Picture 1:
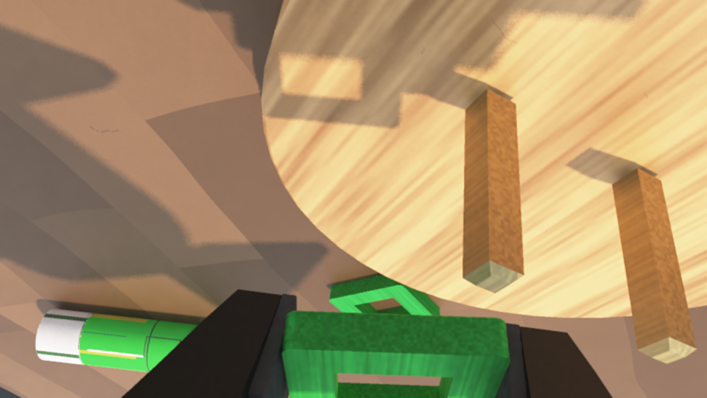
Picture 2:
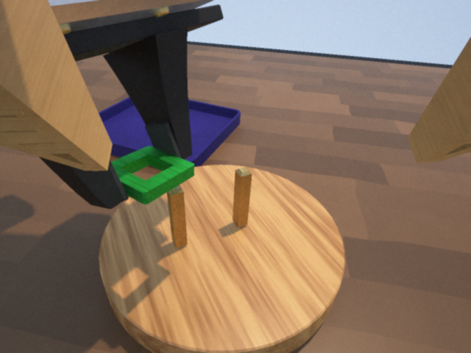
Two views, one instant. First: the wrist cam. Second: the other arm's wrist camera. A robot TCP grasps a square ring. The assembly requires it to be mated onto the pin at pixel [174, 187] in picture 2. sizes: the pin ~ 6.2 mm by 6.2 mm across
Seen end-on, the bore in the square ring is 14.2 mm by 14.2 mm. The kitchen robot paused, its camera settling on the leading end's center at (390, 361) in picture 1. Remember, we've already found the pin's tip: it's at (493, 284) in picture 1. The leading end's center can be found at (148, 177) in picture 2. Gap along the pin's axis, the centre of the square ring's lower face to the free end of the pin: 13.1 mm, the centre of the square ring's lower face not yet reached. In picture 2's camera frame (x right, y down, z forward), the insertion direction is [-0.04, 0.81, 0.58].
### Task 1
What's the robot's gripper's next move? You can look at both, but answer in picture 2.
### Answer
Swing the square ring's rear end 4 degrees toward the viewer, pivoting on its leading end. Twist it 29 degrees clockwise, as seen from its rear end. Move the square ring 10.1 mm to the right and 9.1 mm away from the viewer. Then slide it straight on.
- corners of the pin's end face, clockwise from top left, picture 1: (475, 285), (490, 275), (510, 284), (495, 293)
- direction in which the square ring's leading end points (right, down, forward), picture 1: [0.04, -0.77, 0.63]
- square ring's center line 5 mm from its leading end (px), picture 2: (147, 166)
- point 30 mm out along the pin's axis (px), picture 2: (168, 125)
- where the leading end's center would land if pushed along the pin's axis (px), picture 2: (152, 203)
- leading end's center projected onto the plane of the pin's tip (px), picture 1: (397, 276)
